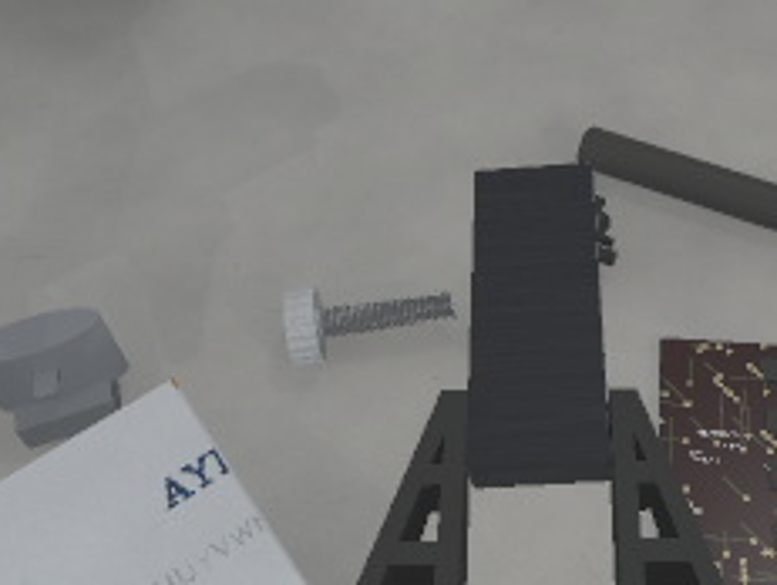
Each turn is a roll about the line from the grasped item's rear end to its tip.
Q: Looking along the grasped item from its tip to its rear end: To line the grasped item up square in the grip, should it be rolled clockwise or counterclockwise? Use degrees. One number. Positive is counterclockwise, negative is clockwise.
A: 5
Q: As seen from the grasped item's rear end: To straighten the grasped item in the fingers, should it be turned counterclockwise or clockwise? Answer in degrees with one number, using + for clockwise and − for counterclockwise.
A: 5
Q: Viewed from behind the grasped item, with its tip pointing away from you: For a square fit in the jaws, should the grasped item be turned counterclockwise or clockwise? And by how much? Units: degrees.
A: clockwise, 5 degrees
